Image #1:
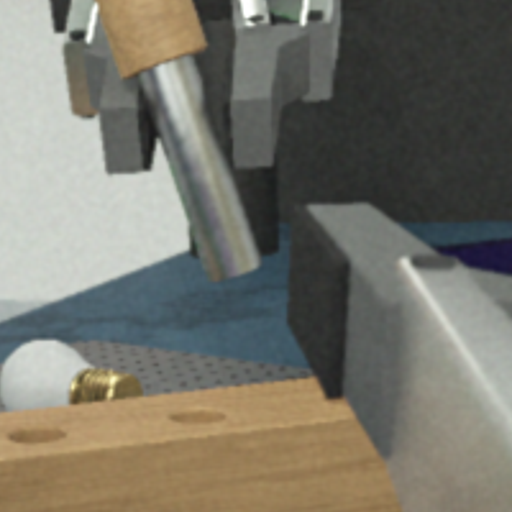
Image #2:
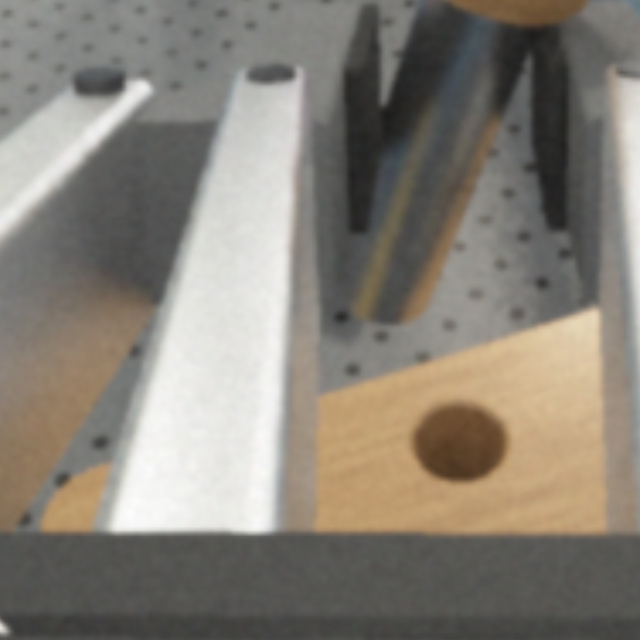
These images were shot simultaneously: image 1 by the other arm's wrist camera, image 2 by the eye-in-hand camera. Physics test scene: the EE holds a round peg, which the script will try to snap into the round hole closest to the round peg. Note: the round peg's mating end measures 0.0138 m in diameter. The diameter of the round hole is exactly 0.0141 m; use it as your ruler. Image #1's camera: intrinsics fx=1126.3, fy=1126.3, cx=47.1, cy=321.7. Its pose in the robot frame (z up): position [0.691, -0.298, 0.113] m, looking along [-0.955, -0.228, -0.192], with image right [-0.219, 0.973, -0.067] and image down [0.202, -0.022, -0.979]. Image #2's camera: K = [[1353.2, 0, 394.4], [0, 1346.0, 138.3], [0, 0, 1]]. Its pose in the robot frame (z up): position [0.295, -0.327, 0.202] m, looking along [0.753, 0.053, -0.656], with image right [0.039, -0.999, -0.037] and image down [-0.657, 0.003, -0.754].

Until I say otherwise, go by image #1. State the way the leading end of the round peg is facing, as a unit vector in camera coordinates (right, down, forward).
[0.34, 0.93, 0.13]

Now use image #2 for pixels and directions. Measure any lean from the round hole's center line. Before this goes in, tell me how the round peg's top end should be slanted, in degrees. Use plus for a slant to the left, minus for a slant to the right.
+16°

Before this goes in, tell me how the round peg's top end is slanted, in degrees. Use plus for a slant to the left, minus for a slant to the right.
-16°

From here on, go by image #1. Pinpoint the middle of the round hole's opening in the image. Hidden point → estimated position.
(198, 415)

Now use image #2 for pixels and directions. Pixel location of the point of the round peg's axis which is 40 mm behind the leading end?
(464, 54)

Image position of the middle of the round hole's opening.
(459, 441)

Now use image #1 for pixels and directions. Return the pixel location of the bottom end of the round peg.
(235, 272)

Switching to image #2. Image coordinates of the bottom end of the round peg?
(380, 285)

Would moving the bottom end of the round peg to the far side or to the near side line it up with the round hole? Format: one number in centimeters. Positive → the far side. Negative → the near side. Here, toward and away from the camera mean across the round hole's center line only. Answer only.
0.1

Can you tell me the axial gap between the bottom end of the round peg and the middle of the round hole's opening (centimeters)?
3.6 cm

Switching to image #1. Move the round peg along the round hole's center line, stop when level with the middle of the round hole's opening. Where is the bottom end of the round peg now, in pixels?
(240, 413)

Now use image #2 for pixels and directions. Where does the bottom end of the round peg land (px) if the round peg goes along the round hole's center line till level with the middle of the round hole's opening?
(391, 446)

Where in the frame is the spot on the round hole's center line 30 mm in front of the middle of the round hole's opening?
(458, 307)
